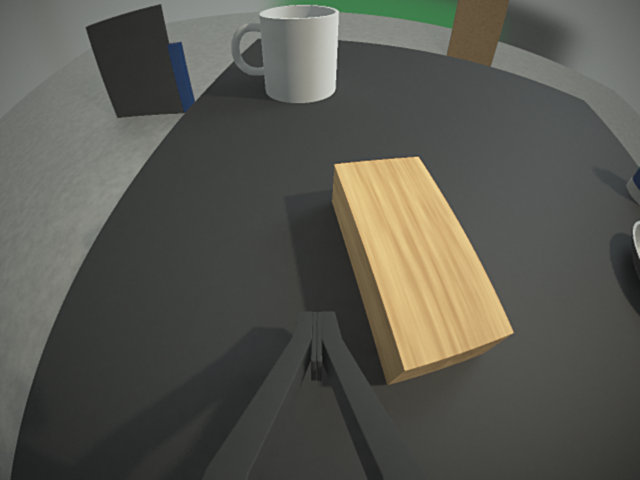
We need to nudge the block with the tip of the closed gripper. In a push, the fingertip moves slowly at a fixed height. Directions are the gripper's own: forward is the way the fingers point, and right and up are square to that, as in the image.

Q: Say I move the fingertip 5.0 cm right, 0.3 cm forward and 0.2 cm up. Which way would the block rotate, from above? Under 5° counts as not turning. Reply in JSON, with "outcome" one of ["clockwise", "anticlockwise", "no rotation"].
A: {"outcome": "anticlockwise"}
